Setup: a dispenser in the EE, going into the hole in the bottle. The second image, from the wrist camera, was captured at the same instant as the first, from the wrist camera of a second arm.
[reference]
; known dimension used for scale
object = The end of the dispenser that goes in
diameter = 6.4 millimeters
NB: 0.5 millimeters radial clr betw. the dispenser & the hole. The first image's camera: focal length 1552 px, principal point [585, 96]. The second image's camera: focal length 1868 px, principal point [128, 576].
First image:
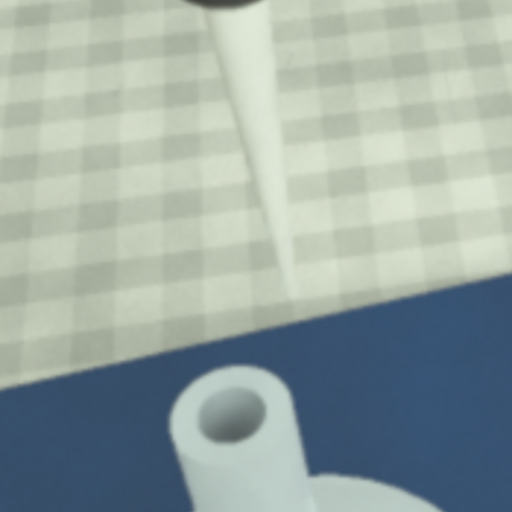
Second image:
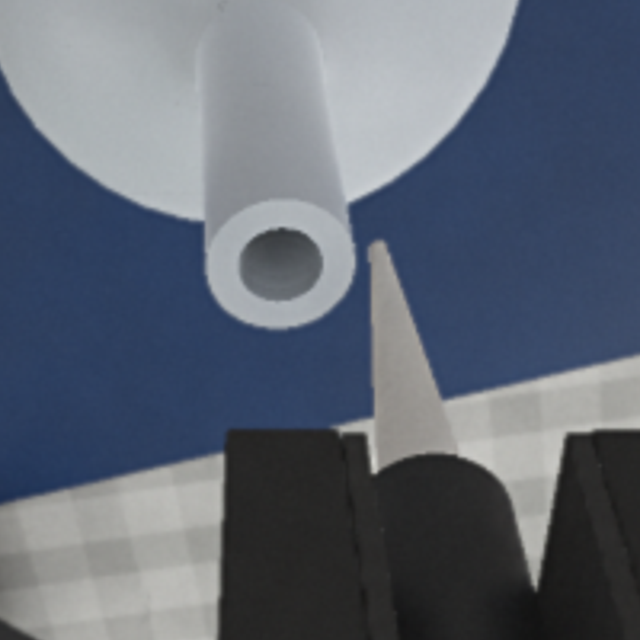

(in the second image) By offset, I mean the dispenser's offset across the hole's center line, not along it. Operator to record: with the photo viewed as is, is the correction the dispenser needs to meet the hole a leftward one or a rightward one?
Leftward
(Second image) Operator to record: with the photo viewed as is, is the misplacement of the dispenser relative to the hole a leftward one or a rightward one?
Rightward
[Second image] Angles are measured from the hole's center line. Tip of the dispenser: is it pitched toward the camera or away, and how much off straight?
Away, 6°
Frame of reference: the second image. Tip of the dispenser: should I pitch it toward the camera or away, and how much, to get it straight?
Toward, 6°
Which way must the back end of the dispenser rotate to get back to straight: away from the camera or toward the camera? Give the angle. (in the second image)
Away from the camera, 6°
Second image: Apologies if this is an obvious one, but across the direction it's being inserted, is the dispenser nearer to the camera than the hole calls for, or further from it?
nearer
